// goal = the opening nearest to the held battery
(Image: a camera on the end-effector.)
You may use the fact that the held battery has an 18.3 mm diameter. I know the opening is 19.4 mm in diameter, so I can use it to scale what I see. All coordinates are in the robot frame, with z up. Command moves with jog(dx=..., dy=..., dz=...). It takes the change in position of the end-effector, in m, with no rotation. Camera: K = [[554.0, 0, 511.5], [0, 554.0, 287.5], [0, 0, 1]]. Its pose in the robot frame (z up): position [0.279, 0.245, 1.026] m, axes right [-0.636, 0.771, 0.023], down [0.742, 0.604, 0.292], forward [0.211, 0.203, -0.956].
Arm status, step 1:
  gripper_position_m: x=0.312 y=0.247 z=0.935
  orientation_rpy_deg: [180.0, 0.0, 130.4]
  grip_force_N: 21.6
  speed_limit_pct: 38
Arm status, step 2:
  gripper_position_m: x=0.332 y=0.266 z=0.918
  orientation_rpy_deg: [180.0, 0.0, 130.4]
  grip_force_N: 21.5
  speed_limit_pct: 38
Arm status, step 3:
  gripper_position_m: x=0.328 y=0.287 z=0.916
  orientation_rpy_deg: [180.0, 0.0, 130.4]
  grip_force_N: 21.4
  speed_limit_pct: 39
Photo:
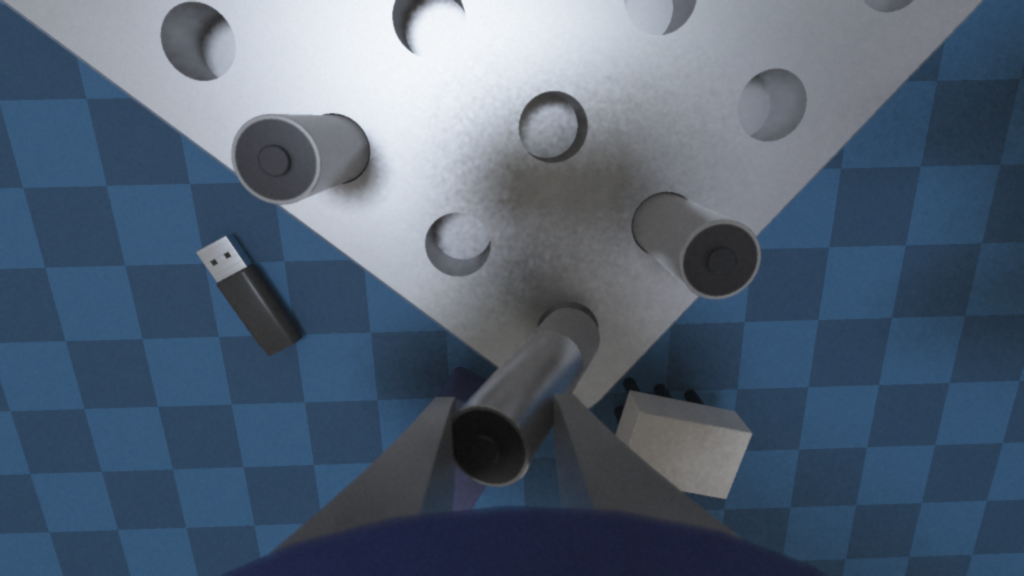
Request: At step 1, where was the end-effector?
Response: x=0.312 y=0.247 z=0.935

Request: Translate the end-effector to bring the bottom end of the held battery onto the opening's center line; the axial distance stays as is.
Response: jog(dx=0.000, dy=0.000, dz=0.000)

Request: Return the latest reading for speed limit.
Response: 39%

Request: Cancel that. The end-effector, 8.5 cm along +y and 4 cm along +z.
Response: jog(dx=0.000, dy=0.085, dz=0.040)
